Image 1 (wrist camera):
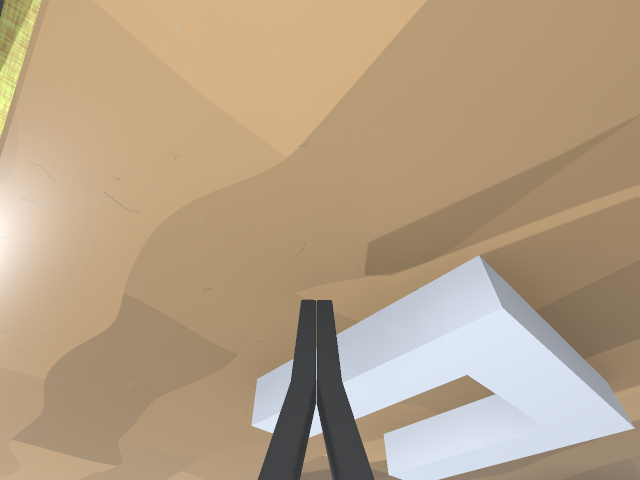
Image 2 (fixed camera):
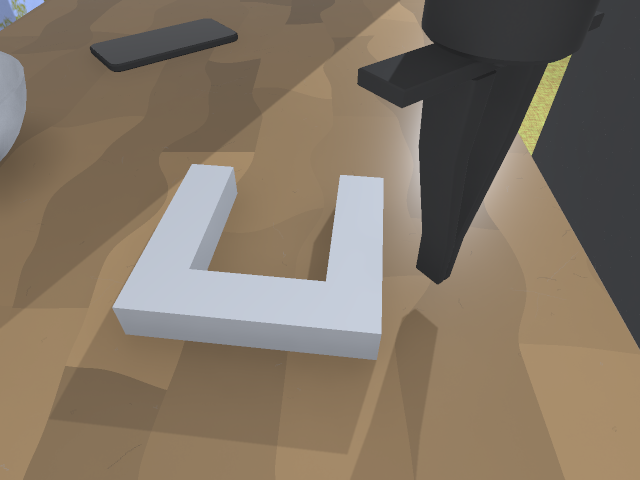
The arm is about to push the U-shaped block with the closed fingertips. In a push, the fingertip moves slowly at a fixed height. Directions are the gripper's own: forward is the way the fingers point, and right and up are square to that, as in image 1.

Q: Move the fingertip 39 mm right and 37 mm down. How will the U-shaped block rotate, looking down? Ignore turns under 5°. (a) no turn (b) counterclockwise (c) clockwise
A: a

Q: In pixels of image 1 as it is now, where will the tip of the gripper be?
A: [407, 367]

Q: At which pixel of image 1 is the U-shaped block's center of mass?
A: [458, 395]

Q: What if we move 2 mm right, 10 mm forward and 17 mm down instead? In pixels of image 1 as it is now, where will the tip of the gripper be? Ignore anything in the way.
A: [322, 320]

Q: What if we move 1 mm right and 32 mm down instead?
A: [319, 361]
